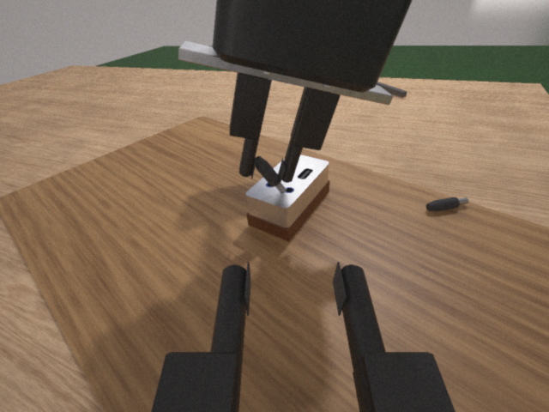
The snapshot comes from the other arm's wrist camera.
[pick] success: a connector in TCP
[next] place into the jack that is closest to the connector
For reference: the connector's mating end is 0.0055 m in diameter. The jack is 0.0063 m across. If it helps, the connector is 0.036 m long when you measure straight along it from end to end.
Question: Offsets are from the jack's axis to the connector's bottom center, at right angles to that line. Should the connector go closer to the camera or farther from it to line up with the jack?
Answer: Farther
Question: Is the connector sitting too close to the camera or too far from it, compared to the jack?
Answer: Too close
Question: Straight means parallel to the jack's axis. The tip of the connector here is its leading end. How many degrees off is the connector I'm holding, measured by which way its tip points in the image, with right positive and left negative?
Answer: 30°
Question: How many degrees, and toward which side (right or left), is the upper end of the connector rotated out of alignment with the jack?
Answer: 30° to the left
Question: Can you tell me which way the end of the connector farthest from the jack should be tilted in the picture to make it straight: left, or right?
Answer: Right
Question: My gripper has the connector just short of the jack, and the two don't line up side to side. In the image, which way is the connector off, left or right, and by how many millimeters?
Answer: Left, 4.2 mm
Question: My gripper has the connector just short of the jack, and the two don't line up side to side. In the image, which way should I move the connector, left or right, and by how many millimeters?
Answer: Right, 4.2 mm
